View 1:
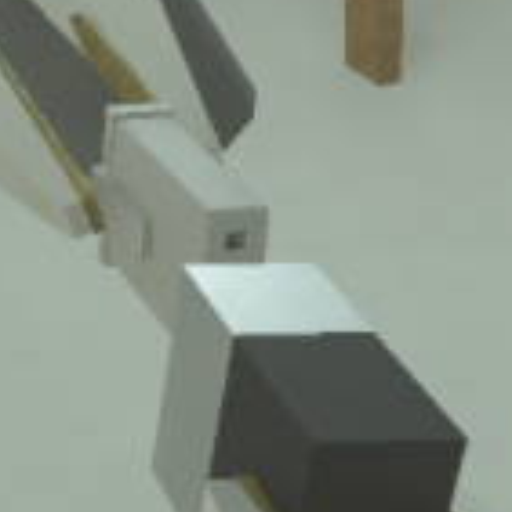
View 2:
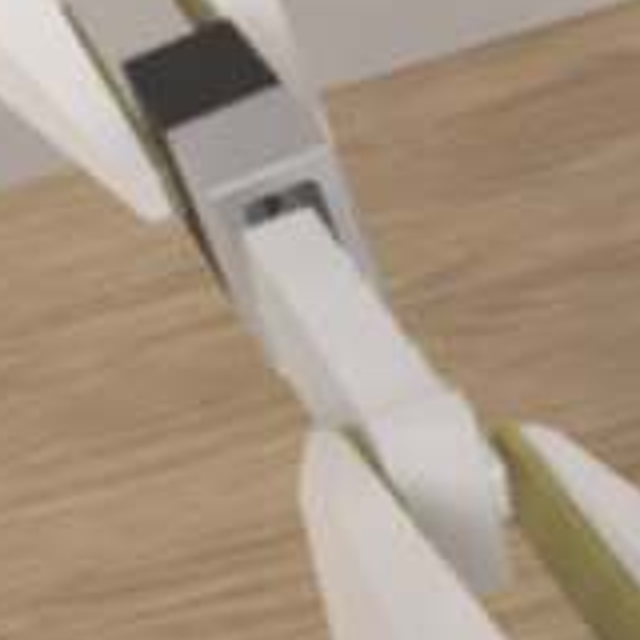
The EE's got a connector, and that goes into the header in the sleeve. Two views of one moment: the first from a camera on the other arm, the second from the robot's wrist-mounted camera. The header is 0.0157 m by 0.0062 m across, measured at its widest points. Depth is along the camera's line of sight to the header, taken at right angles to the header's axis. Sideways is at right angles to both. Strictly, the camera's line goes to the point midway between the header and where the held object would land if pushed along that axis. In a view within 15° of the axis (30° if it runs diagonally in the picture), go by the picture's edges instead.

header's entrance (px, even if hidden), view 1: (227, 365)
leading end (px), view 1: (232, 288)
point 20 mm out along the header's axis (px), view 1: (144, 247)
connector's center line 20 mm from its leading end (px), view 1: (146, 197)
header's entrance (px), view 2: (307, 267)
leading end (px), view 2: (296, 289)
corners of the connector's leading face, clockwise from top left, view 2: (238, 229), (310, 202), (351, 347), (283, 371)
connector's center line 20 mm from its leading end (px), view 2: (420, 473)
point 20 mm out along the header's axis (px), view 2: (416, 422)
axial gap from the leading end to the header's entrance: 6.5 mm
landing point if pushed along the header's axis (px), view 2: (265, 244)
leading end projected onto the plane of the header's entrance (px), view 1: (263, 329)
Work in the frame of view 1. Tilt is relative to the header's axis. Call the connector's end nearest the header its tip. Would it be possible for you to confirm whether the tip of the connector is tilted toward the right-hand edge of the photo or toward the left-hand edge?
It is tilted toward the right-hand edge.
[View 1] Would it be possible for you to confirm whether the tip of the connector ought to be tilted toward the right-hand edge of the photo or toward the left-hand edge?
It ought to be tilted toward the left-hand edge.
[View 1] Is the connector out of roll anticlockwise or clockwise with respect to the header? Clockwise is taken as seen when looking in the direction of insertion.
clockwise
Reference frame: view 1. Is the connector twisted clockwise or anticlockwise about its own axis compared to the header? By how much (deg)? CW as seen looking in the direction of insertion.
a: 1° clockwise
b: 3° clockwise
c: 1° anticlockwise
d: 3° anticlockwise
b
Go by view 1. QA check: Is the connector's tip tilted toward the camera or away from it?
The tip is tilted 3° toward the camera.
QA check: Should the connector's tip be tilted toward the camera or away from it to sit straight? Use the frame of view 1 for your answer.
The tip should be tilted 3° away from the camera.
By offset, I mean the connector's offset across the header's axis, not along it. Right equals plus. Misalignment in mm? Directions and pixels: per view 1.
4.0 mm
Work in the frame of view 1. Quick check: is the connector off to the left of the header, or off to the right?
It's off to the right.
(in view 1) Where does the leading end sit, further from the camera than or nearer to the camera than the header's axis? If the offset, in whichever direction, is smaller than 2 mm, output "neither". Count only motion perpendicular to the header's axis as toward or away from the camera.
neither
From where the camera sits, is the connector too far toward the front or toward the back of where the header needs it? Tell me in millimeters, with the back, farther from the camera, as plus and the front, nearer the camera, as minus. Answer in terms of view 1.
-1.4 mm
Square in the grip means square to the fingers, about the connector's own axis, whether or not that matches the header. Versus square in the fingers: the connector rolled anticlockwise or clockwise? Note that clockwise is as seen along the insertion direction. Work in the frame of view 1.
anticlockwise
